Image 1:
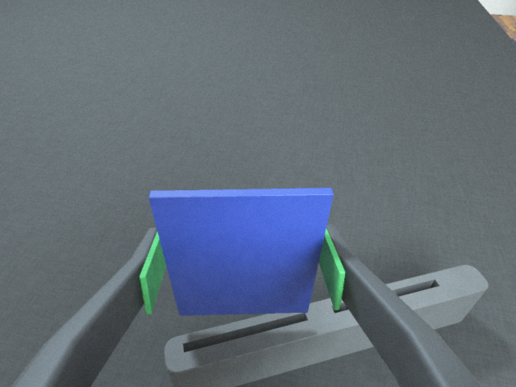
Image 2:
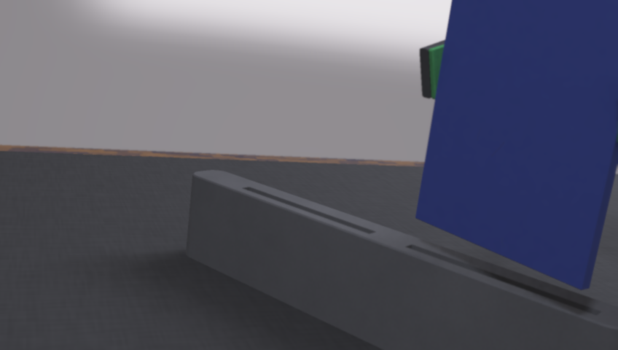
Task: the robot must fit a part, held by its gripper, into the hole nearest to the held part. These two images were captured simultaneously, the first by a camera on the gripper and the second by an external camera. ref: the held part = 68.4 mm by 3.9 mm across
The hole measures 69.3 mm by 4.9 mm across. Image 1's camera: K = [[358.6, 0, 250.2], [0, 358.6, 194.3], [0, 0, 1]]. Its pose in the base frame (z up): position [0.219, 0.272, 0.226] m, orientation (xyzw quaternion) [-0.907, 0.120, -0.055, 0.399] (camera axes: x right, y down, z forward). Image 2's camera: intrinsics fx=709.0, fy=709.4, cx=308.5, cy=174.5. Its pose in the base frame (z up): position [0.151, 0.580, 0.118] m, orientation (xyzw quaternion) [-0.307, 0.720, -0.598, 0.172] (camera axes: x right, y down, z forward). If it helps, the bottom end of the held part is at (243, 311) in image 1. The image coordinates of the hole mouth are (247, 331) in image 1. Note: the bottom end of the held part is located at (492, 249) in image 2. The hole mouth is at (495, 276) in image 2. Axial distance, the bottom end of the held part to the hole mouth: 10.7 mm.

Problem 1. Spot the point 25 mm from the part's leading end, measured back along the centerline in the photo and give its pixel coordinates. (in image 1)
(243, 284)
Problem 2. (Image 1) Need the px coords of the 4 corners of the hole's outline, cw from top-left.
(182, 343), (304, 312), (308, 320), (183, 352)
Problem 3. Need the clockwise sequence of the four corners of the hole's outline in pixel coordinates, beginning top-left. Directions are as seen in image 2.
(404, 246), (412, 244), (601, 311), (596, 315)
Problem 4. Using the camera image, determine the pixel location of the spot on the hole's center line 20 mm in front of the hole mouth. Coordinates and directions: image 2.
(506, 219)
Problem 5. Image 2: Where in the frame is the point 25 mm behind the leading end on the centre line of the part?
(507, 175)
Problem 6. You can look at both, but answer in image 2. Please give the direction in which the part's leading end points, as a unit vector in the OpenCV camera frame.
[-0.13, 0.97, 0.22]
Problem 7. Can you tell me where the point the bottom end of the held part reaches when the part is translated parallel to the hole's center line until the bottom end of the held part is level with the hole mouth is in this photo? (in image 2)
(486, 280)
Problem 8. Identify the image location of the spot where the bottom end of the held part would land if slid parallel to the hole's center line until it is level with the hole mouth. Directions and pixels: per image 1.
(244, 321)
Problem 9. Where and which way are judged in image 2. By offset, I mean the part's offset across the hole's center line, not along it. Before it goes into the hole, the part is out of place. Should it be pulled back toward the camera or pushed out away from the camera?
Pushed out
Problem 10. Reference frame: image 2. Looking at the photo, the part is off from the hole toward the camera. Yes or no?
Yes
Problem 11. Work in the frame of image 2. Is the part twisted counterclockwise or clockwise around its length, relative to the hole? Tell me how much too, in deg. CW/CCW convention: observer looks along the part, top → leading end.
14° clockwise
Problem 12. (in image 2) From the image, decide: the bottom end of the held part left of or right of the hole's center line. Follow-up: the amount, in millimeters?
2.4 mm left
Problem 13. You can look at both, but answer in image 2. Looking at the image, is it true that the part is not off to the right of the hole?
Yes
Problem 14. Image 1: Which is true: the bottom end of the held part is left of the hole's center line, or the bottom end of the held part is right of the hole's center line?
Left
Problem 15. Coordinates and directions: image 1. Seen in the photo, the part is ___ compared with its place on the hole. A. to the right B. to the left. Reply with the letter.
B
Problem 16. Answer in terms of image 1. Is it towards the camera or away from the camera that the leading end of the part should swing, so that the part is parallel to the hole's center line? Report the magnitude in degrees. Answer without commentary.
0°
